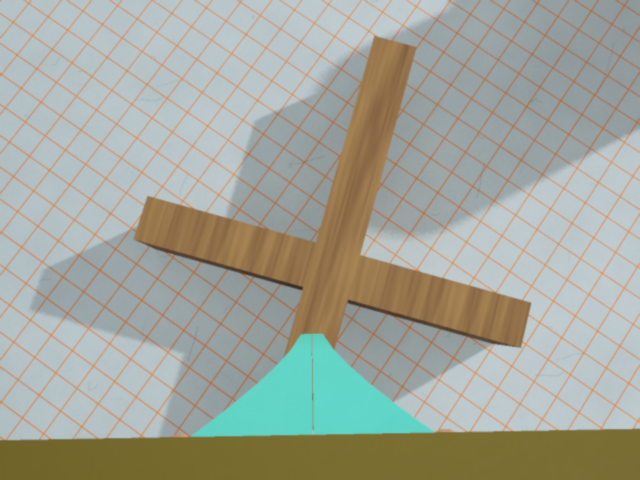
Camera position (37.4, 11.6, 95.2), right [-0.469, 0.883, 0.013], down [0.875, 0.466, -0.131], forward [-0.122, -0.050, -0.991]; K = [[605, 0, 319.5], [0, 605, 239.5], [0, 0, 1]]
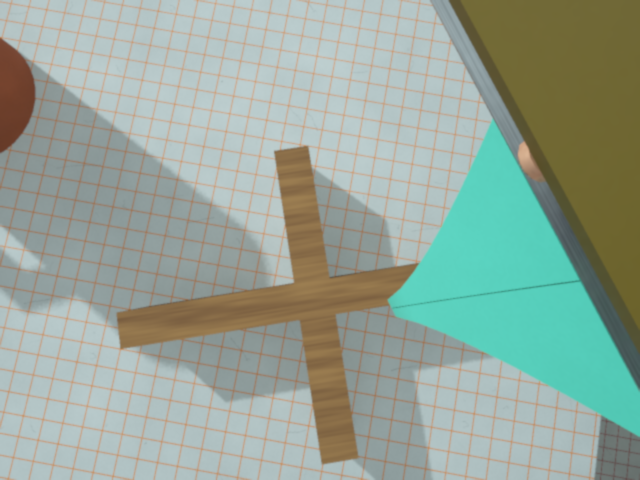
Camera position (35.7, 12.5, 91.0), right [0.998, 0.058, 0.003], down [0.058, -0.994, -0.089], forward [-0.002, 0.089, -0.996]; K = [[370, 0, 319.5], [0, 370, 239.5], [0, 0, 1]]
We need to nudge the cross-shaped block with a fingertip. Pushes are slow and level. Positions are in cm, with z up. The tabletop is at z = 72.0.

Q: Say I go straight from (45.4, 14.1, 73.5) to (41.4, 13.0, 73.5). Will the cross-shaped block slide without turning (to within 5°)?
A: Yes.
